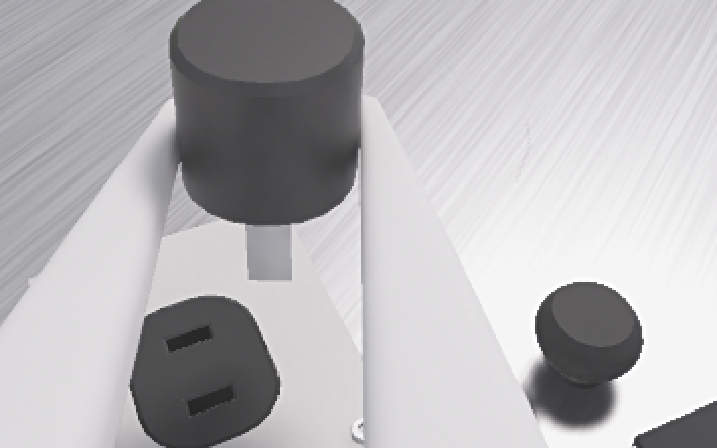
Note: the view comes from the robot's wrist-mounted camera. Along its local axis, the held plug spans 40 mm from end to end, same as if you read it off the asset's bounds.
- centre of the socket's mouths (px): (199, 367)
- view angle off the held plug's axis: 42°
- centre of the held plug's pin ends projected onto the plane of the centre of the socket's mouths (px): (279, 342)
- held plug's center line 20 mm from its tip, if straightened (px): (266, 146)
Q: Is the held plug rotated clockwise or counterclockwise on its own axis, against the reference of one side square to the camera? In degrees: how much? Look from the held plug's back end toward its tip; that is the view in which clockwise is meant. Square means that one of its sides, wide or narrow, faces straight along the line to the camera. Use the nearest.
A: 5° clockwise
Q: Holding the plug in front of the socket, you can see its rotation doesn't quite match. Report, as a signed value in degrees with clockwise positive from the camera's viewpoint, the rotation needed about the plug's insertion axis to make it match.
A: -24 degrees
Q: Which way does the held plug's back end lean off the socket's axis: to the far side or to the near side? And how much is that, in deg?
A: 1° to the near side
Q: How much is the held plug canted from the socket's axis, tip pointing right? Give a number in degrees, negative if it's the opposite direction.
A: -1
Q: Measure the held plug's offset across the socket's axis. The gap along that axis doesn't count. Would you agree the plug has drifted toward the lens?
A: No
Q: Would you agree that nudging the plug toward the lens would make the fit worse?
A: No
